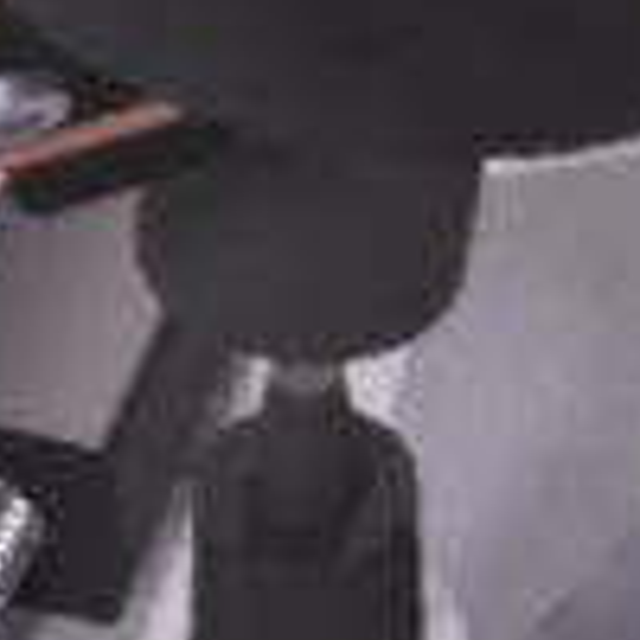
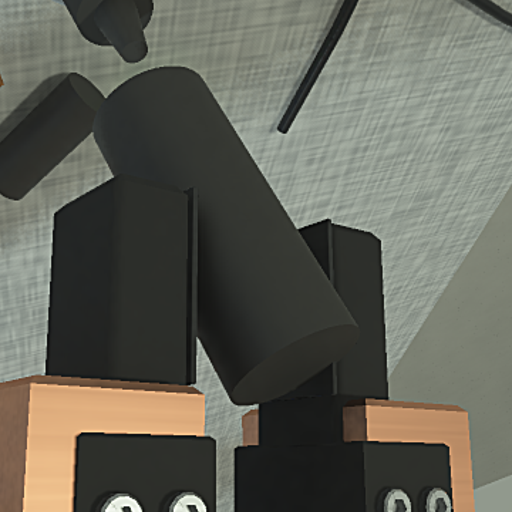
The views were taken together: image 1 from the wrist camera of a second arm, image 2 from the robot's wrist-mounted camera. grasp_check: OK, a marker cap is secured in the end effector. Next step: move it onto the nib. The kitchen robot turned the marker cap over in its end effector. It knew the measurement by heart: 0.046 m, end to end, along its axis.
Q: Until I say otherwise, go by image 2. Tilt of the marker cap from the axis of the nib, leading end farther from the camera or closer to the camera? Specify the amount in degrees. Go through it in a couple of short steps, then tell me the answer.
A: Leading end at x=150, y=111
30 mm back along its center line: x=238, y=266
If it were straight, that would be at x=224, y=263
The difference has a component of 10.9 px farther from the camera
At about 3.72 px/mm, that's 10.9 / 3.72 = 2.9 mm
Its rear end leans asin(2.9 / 30) = 6° that way, so its leading end points closer to the camera
So: 6° closer

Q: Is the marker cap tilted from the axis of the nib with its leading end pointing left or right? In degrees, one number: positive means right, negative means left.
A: -3

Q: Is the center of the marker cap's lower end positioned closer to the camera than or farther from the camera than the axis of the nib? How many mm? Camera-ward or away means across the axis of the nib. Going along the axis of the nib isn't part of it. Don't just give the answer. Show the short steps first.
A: Image 2: leading end at x=150, y=111, nib at x=135, y=52
Image 1: leading end at x=300, y=247, nib at x=306, y=367
Let g be the gap along the axis, d the offset away from image 2's camera, and s the offset to the right in image 2
s ≈ -2.0 mm
In image 2 it looks 8.8 mm out along the axis: 0.69 g + 0.72 d + 0.01 s = 8.8
In image 1 it looks 6.8 mm out along the axis: 0.69 g - 0.3 d + 0.67 s = 6.8
Solving: g = 12.1 mm, d = 0.7 mm
So: 0.7 mm farther
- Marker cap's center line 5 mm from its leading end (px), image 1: x=310, y=183
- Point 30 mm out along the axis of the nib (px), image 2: x=203, y=188
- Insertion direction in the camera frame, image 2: [-0.38, -0.77, 0.51]
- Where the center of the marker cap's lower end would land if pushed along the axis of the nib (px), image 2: x=124, y=60
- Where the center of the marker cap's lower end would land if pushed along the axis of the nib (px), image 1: x=301, y=394
